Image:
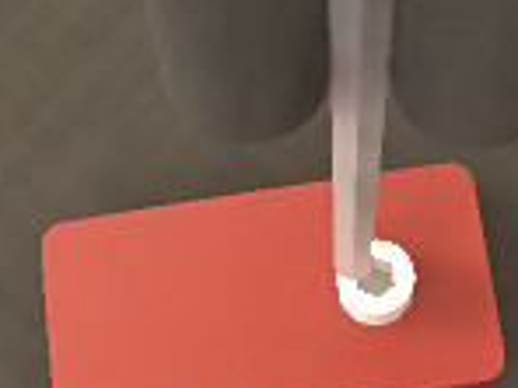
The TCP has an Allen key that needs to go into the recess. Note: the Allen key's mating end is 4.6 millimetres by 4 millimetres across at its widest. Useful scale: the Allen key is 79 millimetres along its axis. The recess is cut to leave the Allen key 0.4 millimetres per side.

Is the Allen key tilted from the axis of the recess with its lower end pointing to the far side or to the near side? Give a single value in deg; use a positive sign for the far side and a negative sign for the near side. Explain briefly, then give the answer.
Lower end at (353, 264)
50 mm back along its center line: (358, 83)
If it were straight, that would be at (328, 77)
The difference has a component of 8.1 px to the near side
At about 12.17 px/mm, that's 8.1 / 12.17 = 0.7 mm
Its back end leans asin(0.7 / 50) = 1° that way, so its lower end points to the far side
Answer: 1
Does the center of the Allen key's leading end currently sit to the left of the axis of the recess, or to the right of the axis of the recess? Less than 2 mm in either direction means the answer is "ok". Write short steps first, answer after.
Lower end at (353, 264), recess at (375, 276)
Gap along the axis ≈ 8.9 mm
Pushed straight in, it lands at (355, 284)
Its miss has a component of 20.6 px left
Scale that way ≈ 8.25 px/mm
Offset = 20.6 / 8.25 = 2.5 mm
Answer: Left
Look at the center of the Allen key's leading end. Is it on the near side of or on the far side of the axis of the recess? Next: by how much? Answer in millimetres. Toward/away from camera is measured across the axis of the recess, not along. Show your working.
Lower end at (353, 264), recess at (375, 276)
Gap along the axis ≈ 8.9 mm
Pushed straight in, it lands at (355, 284)
Its miss has a component of 5.6 px to the near side
Scale that way ≈ 7.95 px/mm
Offset = 5.6 / 7.95 = 0.7 mm
Answer: Near side, 0.7 mm
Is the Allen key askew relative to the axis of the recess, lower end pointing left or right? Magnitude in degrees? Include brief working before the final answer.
Lower end at (353, 264)
50 mm back along its center line: (358, 83)
If it were straight, that would be at (328, 77)
The difference has a component of 29.3 px right
At about 13.54 px/mm, that's 29.3 / 13.54 = 2.2 mm
Its back end leans asin(2.2 / 50) = 3° that way, so its lower end points left
Answer: Left, 3°
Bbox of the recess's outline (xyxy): [355, 256, 396, 297]
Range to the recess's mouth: 14.4 cm
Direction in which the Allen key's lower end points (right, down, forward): [-0.02, 0.22, 0.98]
